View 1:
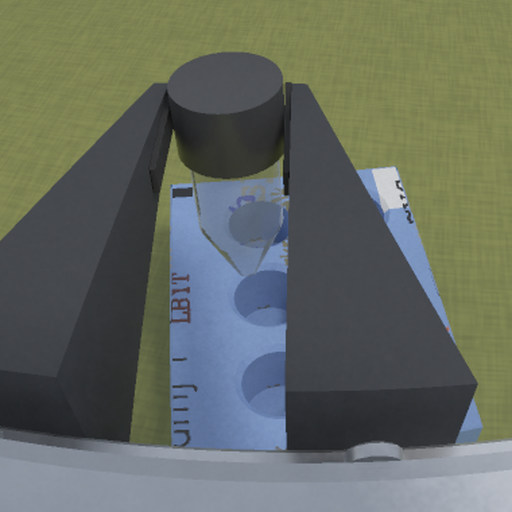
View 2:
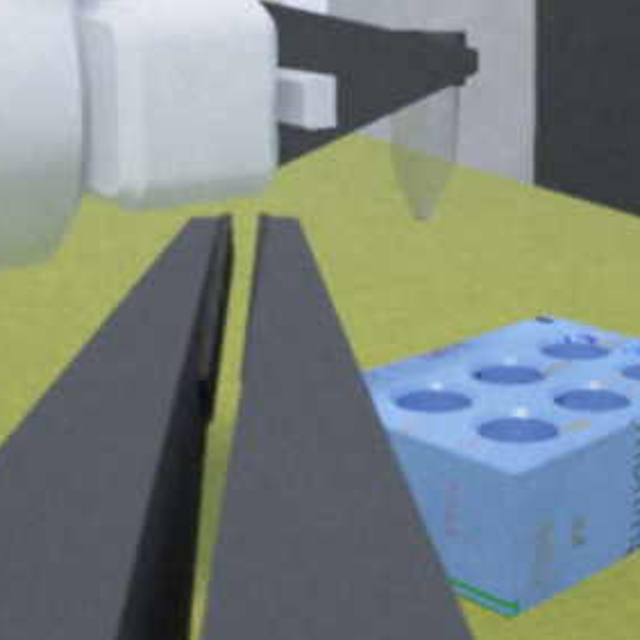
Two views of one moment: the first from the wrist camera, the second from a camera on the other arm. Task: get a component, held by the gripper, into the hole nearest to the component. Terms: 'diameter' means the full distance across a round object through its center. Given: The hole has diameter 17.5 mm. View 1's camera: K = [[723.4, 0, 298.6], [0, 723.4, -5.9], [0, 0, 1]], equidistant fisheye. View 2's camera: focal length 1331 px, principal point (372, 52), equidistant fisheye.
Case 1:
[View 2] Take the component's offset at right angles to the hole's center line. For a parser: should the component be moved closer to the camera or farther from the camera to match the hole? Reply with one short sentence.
It should be moved closer to the camera.
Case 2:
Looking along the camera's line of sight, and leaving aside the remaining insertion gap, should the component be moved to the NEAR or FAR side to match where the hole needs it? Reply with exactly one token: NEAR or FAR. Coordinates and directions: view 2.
NEAR
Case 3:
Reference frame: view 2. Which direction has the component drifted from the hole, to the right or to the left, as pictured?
It has drifted to the left.
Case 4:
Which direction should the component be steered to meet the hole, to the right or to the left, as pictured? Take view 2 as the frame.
It should be steered to the right.
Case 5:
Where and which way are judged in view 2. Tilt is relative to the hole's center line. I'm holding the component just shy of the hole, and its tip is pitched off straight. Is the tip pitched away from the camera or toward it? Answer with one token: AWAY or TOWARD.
TOWARD
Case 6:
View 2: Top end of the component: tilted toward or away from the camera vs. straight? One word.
away
